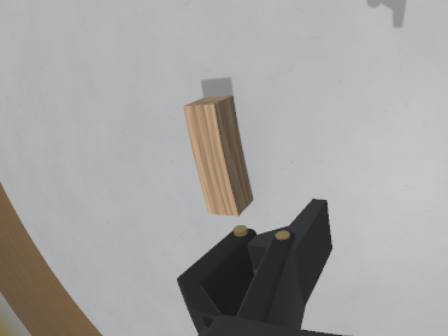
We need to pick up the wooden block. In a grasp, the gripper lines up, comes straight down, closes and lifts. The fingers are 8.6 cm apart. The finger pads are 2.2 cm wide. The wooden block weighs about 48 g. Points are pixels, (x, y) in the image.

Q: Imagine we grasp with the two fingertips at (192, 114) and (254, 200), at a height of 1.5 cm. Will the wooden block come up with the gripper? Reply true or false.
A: false
